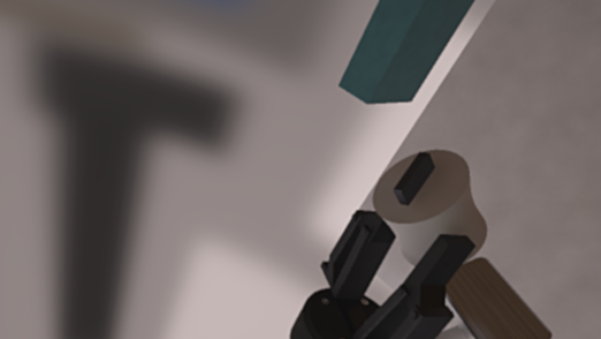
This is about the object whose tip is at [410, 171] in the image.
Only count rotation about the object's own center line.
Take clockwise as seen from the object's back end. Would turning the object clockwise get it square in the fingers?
no
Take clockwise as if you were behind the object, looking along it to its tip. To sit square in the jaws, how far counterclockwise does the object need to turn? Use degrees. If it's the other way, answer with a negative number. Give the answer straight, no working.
32
